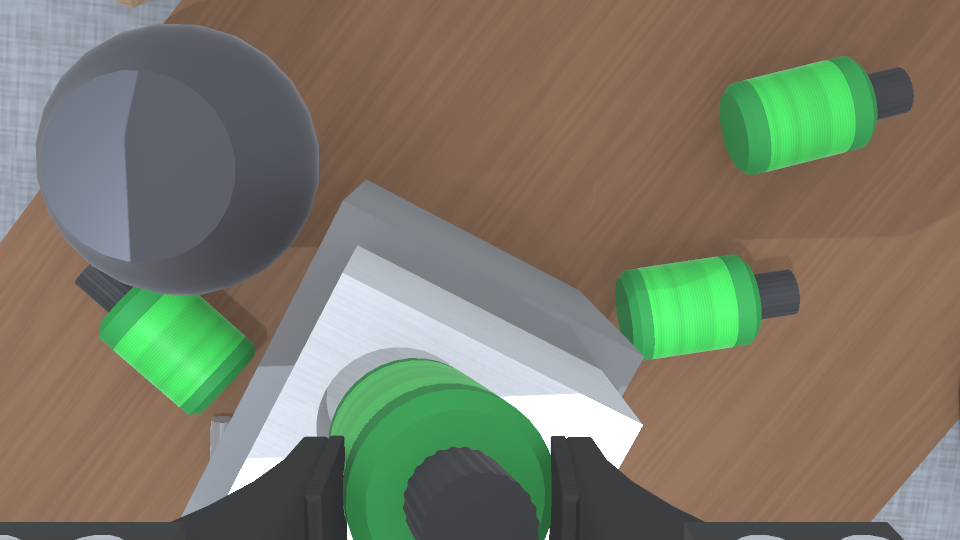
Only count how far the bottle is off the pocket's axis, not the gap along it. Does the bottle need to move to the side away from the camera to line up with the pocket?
Yes
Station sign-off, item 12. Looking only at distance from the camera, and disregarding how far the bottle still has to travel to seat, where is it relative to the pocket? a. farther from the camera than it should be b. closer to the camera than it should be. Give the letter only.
b
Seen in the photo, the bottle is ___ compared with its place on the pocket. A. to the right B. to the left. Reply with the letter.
A
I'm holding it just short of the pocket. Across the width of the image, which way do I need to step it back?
To the left.
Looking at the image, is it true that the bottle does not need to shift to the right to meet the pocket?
Yes
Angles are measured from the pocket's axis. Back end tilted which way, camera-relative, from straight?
Toward the camera.
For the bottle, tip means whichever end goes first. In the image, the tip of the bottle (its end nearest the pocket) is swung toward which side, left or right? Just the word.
left
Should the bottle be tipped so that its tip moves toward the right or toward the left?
Its tip should move toward the right.
